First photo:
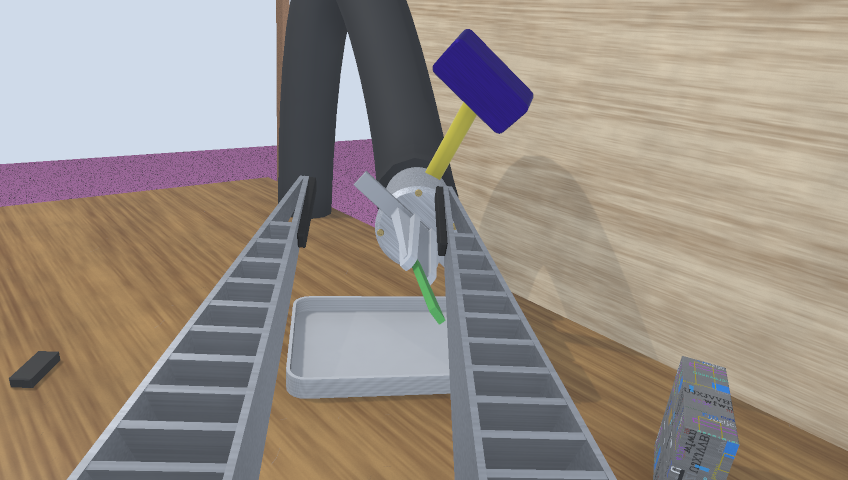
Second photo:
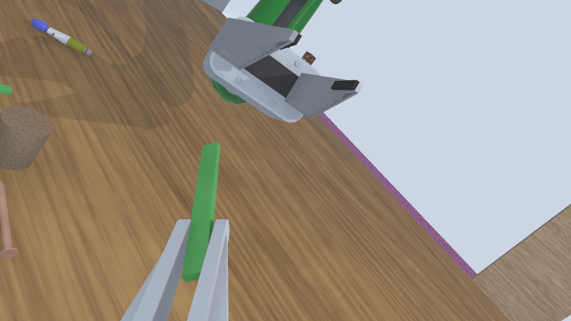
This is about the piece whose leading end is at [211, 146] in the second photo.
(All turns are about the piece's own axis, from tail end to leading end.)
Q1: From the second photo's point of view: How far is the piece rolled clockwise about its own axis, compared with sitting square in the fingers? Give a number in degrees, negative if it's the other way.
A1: -12.3

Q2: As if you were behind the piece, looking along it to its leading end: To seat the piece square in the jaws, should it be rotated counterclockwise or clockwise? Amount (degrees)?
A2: clockwise, 12.3°

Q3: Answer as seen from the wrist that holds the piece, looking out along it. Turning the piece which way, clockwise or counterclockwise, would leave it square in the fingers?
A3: clockwise

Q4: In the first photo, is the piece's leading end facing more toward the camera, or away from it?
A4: toward
